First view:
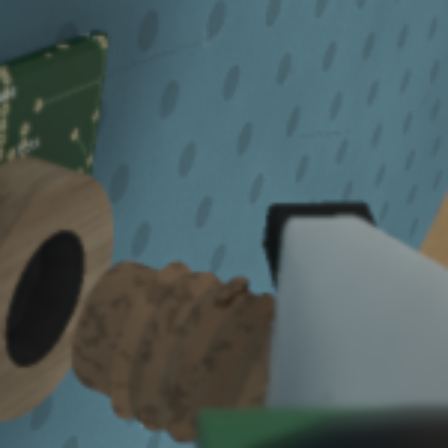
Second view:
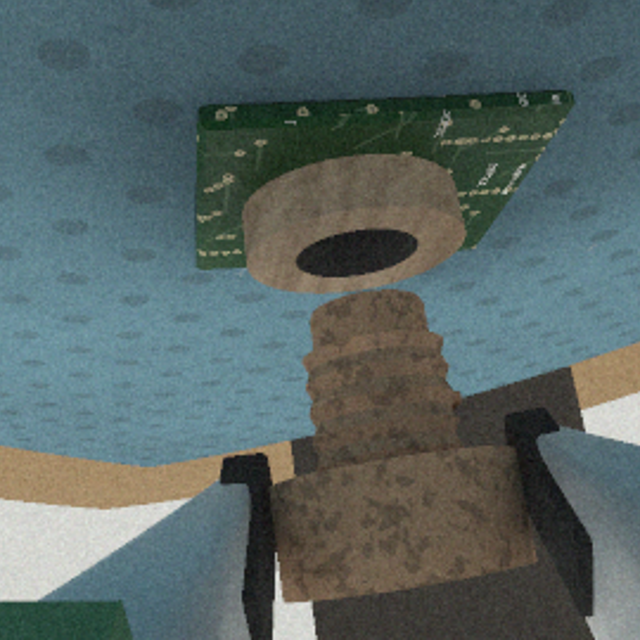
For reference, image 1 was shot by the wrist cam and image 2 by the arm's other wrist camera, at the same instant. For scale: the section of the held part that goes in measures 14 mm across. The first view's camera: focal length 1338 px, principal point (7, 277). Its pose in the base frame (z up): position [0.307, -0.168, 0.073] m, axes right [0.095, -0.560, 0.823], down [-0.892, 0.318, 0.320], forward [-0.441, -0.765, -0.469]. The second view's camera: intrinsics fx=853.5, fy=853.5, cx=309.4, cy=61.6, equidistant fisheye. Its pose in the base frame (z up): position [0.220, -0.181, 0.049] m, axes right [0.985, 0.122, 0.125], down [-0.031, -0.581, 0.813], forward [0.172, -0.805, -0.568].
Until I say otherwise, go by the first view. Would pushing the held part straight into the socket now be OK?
Yes. It's lined up and straight, so slide it straight in.

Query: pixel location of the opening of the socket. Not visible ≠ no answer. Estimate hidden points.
(46, 299)

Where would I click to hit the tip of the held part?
(105, 322)

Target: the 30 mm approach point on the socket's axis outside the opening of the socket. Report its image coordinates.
(308, 401)

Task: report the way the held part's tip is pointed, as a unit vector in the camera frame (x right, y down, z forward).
[-0.82, -0.32, 0.47]

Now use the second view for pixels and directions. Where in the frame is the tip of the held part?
(366, 308)

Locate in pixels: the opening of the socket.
(357, 254)

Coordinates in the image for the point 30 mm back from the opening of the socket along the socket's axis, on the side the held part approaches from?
(395, 491)

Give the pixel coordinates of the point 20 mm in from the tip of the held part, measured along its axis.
(391, 468)

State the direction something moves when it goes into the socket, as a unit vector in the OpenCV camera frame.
[-0.13, -0.81, 0.57]

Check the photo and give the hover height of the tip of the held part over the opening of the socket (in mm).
7.3

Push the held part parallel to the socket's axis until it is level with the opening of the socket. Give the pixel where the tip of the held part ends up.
(357, 254)

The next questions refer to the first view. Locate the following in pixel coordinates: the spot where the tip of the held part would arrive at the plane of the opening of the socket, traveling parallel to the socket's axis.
(46, 299)

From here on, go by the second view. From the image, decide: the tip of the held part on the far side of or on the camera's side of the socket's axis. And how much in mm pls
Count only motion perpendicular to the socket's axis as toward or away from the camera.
0.0 mm
